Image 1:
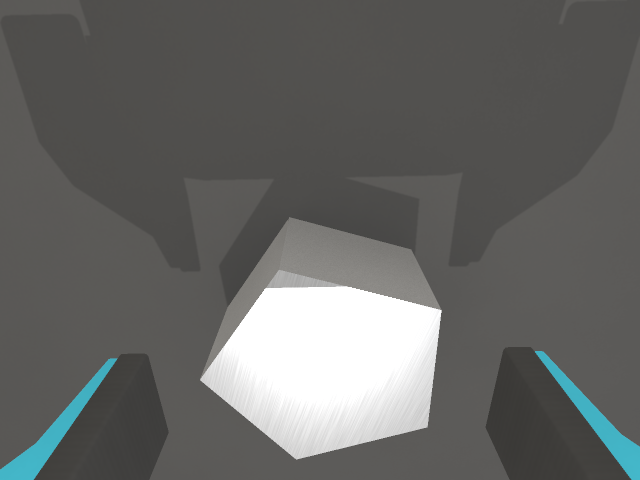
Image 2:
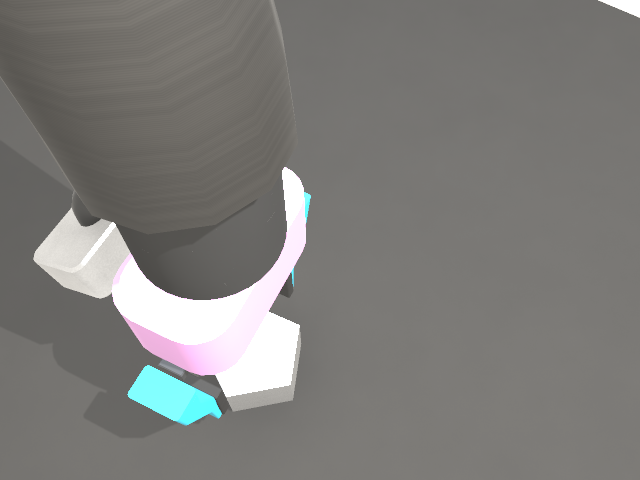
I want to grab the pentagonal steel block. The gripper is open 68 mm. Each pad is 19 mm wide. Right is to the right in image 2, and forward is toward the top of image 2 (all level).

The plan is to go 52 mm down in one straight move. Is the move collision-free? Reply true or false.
false
